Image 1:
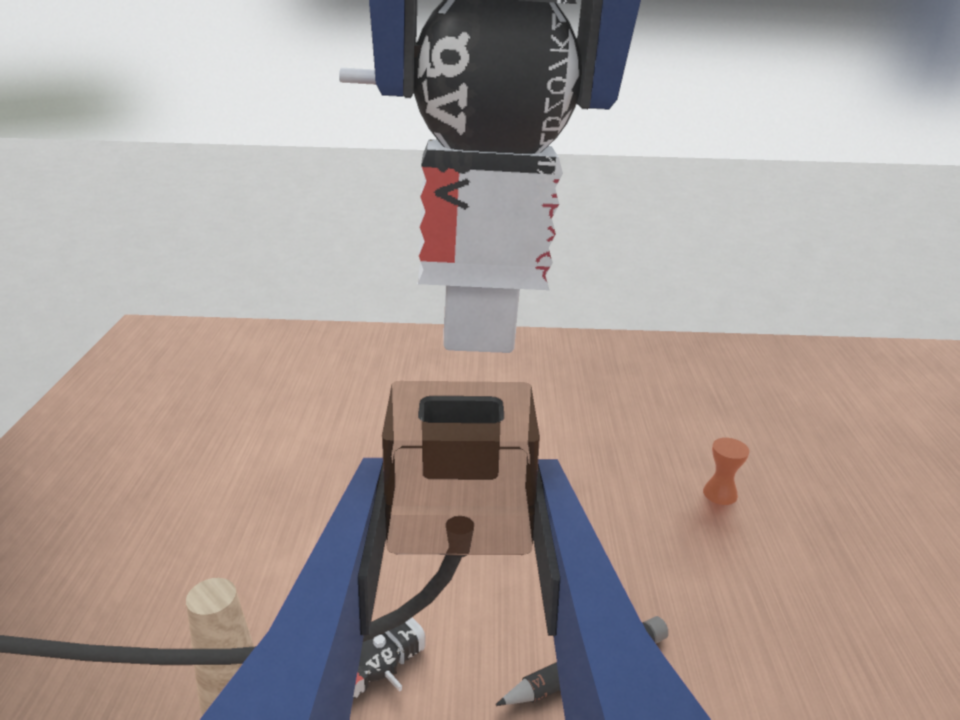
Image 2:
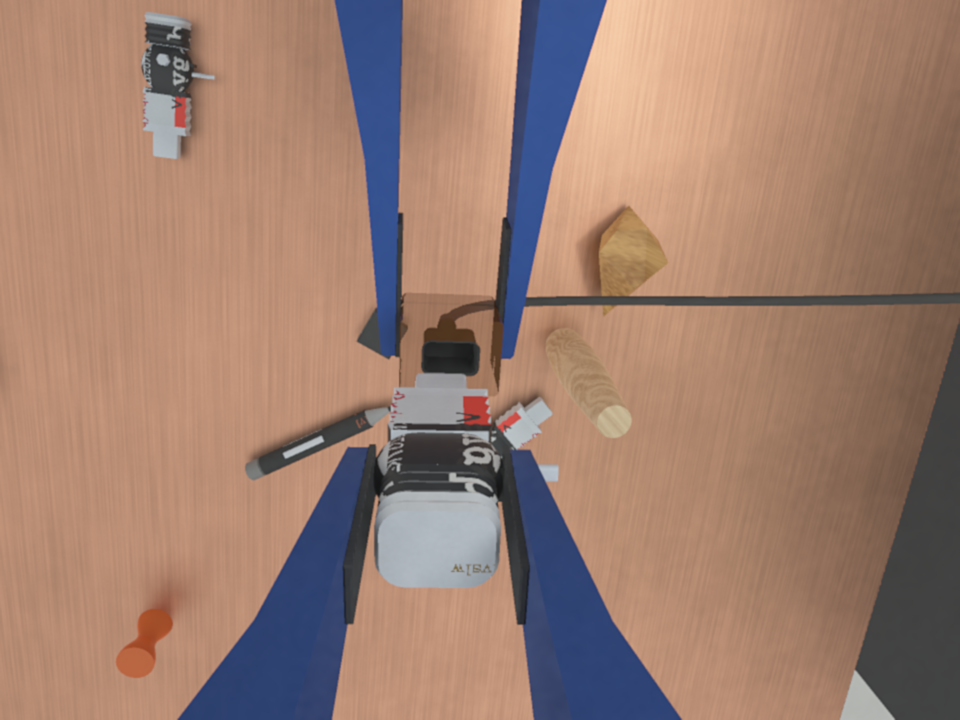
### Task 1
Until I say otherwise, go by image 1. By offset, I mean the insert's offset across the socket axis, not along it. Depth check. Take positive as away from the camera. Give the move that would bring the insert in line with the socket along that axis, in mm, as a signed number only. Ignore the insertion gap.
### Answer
-3

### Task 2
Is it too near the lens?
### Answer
No

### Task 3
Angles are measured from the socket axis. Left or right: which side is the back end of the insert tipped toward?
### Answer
Right

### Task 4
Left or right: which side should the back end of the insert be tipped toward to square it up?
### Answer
Left

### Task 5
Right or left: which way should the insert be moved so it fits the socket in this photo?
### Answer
left

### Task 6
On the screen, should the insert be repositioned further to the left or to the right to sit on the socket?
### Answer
It should be repositioned further to the left.
